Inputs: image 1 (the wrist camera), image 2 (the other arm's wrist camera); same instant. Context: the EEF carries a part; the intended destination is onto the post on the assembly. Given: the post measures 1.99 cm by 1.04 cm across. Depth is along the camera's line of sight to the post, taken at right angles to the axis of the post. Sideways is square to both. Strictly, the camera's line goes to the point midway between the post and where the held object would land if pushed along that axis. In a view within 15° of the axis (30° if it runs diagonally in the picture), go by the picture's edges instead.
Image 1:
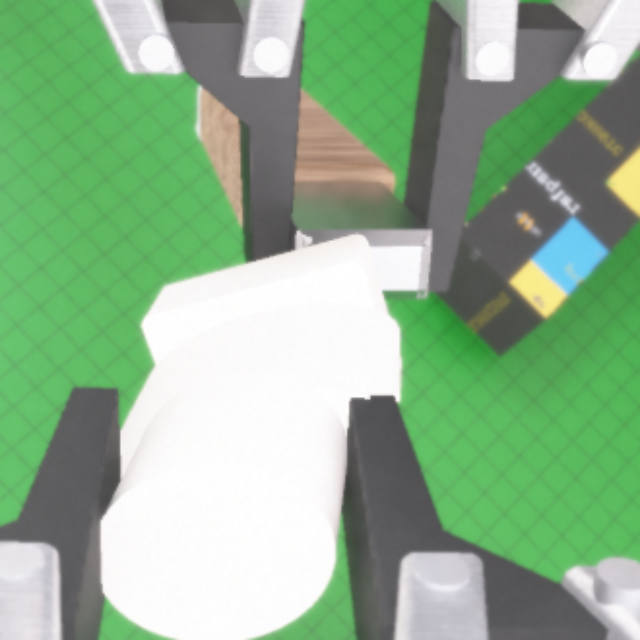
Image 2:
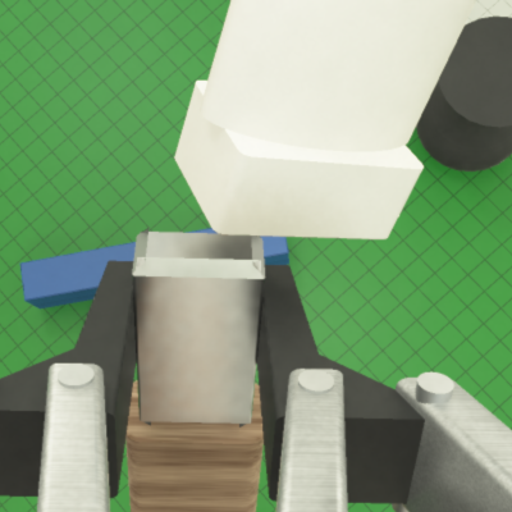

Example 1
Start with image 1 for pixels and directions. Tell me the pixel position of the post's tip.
(365, 268)

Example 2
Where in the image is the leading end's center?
(281, 327)

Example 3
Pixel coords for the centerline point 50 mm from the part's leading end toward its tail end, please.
(231, 491)

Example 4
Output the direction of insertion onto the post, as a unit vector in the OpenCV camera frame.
[-0.12, -0.42, 0.90]

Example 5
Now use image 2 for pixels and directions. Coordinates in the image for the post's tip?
(199, 245)

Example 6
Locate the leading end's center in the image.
(280, 198)

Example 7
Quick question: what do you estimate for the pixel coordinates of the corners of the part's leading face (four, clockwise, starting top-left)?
(171, 155), (334, 167), (390, 240), (214, 235)

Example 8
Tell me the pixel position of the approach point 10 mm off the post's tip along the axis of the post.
(200, 189)

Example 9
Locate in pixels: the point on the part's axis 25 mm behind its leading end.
(340, 46)

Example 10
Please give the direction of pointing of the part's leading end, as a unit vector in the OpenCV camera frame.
[-0.27, 0.74, 0.62]

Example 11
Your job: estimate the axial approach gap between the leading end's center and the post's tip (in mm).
4.1 mm

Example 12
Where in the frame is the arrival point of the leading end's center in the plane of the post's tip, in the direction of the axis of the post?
(278, 219)

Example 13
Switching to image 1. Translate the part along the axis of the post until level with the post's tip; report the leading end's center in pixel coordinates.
(277, 319)

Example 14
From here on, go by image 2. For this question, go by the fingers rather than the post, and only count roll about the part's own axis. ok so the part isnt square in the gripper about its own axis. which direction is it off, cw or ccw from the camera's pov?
ccw

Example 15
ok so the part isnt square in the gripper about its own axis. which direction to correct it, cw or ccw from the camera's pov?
cw

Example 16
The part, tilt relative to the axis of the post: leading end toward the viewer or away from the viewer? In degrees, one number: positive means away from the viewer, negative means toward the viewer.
-3.3

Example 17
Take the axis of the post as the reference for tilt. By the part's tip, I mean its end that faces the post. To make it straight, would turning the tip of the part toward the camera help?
No

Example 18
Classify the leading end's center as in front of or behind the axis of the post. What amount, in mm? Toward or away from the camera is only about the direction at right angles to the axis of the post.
behind, 8.2 mm

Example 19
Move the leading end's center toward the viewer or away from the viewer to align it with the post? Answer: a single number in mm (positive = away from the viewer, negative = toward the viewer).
-8.2

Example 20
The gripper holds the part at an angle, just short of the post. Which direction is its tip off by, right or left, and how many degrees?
Left, 13.9 degrees

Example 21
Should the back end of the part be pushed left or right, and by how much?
Left, 13.9°

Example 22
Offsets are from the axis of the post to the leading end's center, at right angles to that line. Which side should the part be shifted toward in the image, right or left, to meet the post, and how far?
Left, 12.0 mm

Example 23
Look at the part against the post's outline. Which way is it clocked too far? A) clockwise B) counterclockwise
B

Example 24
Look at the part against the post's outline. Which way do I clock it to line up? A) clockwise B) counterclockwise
A
